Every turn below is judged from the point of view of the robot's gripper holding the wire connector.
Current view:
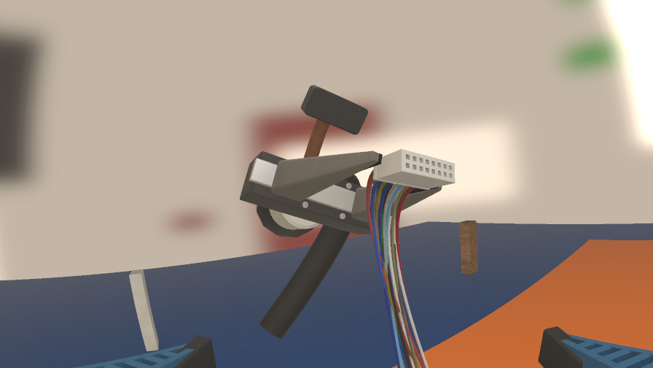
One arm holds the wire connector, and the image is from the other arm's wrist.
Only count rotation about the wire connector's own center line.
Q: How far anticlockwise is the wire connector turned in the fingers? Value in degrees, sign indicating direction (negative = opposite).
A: -9

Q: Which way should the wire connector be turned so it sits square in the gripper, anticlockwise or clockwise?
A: anticlockwise
